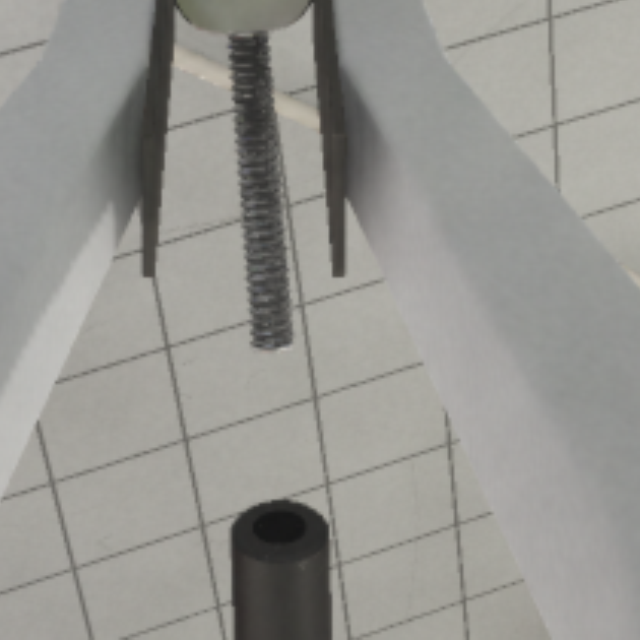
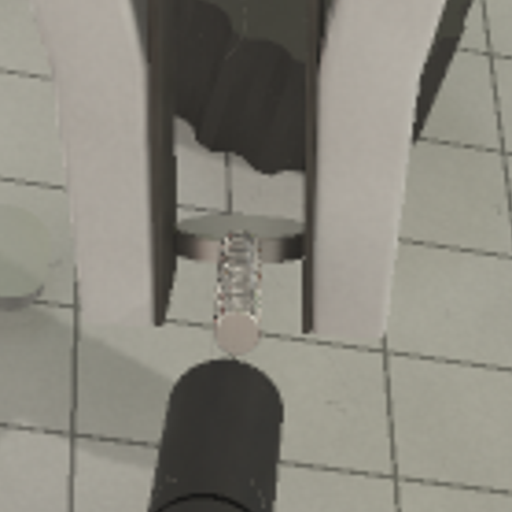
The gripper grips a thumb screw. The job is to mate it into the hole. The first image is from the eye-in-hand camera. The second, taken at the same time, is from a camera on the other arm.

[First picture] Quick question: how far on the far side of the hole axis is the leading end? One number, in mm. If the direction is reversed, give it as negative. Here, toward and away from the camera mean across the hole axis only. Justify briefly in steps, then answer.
The first picture: leading end at (273, 346), hole at (279, 527)
The second picture: leading end at (237, 333), hole at (225, 408)
Let g be the gap along the axis, d the offset away from the first picture's camera, and s the offset to the right in the first picture
s ≈ -0.1 mm
In the first picture it looks 13.9 mm out along the axis: 0.84 g + 0.54 d = 13.9
In the second picture it looks 6.1 mm out along the axis: 0.47 g - 0.87 d + 0.1 s = 6.1
Solving: g = 15.6 mm, d = 1.4 mm
Answer: 1.4
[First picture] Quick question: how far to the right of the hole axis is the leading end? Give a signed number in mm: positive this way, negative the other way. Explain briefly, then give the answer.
Leading end at (273, 346), hole at (279, 527)
Gap along the axis ≈ 15.6 mm
Pushed straight in, it lands at (278, 517)
Its miss has a component of 1.1 px left
Scale that way ≈ 11.38 px/mm
Offset = 1.1 / 11.38 = 0.1 mm
Answer: -0.1
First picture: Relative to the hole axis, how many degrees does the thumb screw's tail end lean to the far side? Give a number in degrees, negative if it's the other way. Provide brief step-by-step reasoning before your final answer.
If it were straight, the thumb screw would be seen about 62° from end-on
It's seen about 72° from end-on
Its tail end leans 72 - 62 = 10° to the far side, so its leading end points to the near side
Answer: 10
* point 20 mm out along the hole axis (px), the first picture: (272, 306)
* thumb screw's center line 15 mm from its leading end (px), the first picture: (259, 170)
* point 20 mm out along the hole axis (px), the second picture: (242, 294)
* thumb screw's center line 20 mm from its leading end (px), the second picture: (239, 270)
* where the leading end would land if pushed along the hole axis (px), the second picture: (224, 425)
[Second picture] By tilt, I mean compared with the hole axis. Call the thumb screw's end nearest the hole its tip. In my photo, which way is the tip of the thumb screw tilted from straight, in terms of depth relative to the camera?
Toward the camera
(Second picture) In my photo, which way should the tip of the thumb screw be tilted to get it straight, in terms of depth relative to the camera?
Away from the camera
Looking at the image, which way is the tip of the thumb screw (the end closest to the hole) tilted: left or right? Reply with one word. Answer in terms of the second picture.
right
